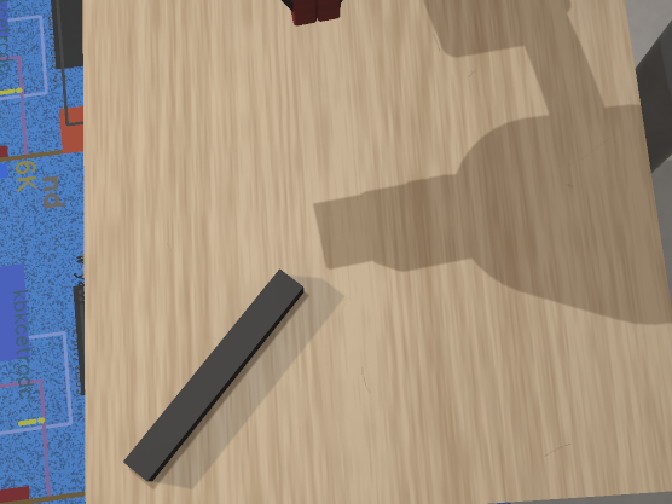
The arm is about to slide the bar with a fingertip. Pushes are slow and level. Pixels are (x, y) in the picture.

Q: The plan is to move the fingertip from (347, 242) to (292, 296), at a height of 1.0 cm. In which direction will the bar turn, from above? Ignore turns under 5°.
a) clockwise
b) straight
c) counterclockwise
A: b
